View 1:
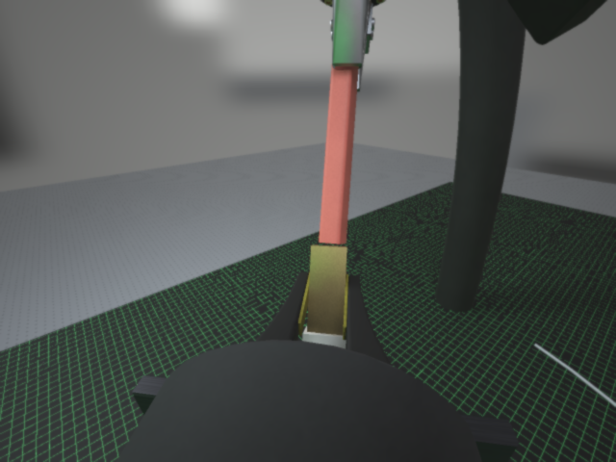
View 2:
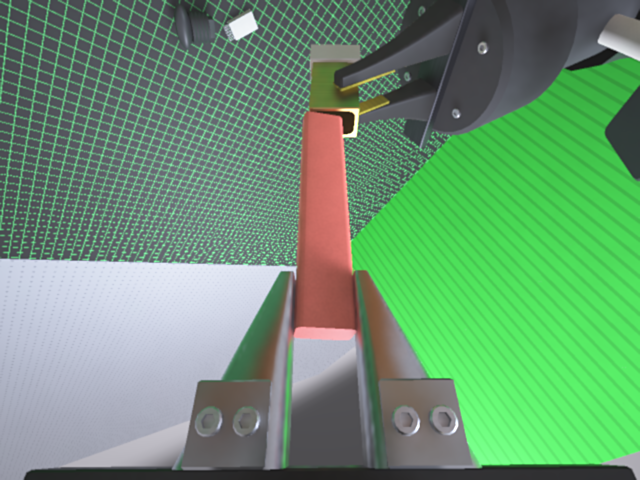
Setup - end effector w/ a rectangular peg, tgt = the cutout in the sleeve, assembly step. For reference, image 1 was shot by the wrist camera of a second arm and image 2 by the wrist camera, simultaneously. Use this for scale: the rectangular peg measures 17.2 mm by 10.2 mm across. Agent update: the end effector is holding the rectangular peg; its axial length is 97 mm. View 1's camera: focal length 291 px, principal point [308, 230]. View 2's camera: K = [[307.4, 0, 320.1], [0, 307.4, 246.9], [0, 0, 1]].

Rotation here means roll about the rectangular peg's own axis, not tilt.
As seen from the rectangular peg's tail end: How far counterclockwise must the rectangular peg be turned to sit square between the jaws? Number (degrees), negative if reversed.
11
